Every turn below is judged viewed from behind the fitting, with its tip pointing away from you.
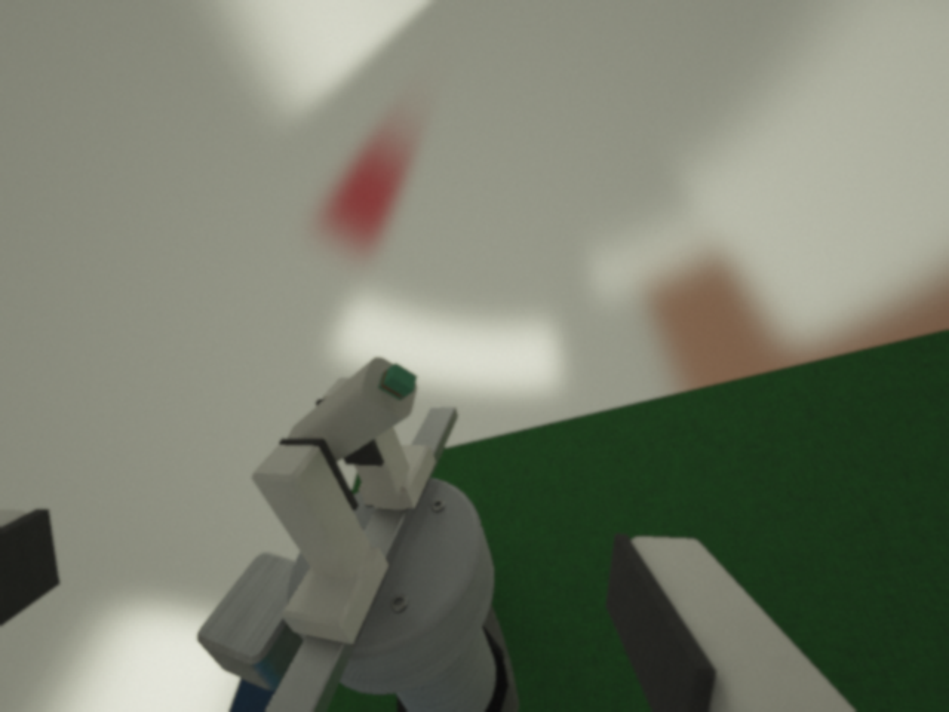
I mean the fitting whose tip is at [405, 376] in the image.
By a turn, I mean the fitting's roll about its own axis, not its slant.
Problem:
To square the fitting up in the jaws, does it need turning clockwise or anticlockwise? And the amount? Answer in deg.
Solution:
anticlockwise, 17 degrees

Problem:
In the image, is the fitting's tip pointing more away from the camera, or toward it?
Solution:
toward
